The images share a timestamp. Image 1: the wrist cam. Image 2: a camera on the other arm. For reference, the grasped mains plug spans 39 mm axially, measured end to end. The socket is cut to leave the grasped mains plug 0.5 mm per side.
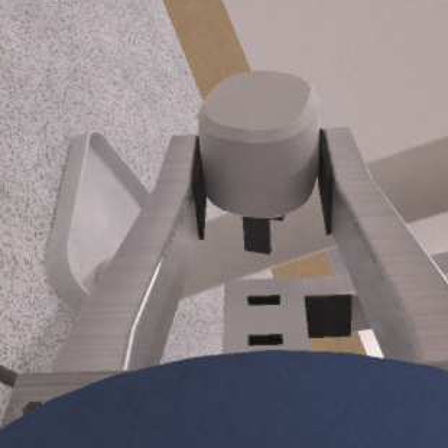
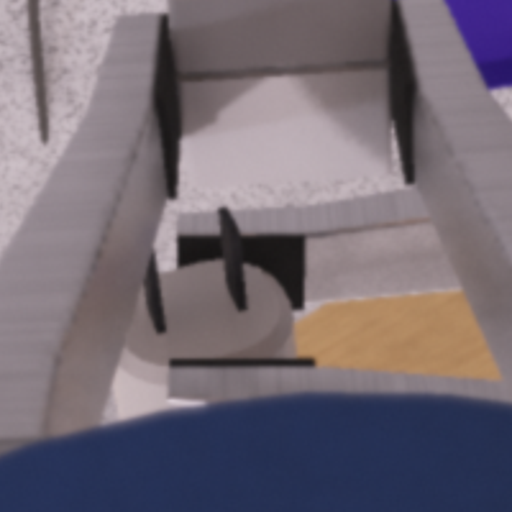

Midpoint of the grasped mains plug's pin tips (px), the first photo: (265, 234)
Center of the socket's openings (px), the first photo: (264, 319)
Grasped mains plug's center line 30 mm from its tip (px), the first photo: (260, 134)
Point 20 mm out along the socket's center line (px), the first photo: (261, 257)
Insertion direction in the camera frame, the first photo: [0.07, 0.82, 0.57]
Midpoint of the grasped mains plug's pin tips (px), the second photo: (186, 227)
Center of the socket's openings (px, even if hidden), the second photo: (287, 140)
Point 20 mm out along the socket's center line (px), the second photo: (294, 252)
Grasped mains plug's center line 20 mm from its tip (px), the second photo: (199, 331)
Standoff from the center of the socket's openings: 13.5 mm
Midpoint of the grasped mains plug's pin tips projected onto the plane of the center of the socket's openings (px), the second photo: (178, 151)
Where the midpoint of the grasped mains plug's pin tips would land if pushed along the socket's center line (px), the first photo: (266, 274)
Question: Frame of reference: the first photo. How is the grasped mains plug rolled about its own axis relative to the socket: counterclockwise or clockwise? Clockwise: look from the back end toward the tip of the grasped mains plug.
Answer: Clockwise
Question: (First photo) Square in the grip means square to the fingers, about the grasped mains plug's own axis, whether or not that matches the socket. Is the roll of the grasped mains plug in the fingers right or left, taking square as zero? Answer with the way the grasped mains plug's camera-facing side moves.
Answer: Left
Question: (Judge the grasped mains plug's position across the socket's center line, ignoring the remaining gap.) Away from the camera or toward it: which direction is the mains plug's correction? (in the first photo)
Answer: Toward the camera.
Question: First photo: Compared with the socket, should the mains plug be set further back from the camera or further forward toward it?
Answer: Further forward
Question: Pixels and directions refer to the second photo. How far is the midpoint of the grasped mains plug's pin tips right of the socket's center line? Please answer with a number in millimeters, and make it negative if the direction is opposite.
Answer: -15.5
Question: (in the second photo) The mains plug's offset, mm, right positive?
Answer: -15.5 mm
